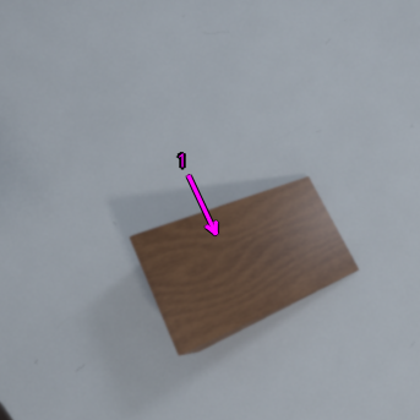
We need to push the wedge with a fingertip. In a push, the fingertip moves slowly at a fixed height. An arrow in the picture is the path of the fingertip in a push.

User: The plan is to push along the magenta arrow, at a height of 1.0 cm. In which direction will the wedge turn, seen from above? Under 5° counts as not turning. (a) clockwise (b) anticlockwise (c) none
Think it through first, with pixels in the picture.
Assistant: The push goes from [188, 176] to [215, 233].
In the picture, it goes mostly down.
The center of mass is at [230, 268].
The push's line passes through the center of mass.
Pushing down, through the center of mass, slides it with almost no turn.
Answer: c
